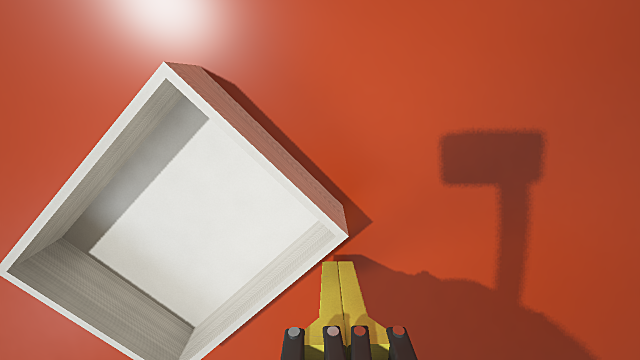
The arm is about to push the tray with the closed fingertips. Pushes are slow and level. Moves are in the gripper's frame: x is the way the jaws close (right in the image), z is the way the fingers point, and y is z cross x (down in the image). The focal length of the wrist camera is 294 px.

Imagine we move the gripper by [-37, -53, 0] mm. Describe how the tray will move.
It slides, and turns counterclockwise by about 30° (seen from above).
